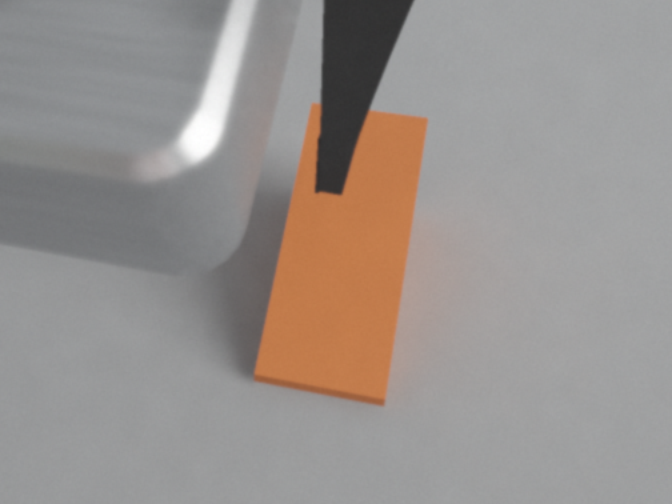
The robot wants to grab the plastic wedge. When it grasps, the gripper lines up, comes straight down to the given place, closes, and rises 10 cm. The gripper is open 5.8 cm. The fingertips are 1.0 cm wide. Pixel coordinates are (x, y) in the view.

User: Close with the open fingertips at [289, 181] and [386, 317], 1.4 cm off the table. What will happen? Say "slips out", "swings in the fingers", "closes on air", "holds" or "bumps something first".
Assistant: bumps something first
